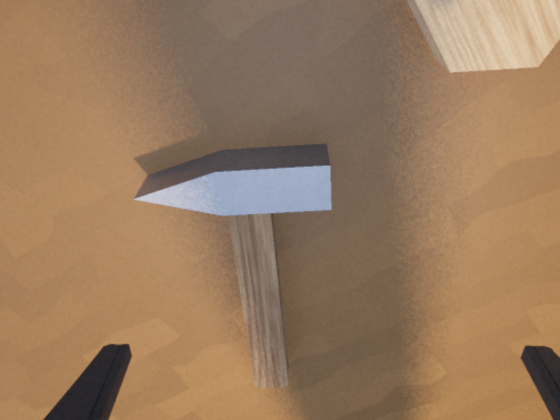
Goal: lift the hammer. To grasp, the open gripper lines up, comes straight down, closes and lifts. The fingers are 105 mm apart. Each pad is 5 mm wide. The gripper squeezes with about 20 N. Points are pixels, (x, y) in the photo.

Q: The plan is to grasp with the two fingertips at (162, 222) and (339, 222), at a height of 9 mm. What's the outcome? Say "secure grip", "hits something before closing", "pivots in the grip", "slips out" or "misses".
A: secure grip
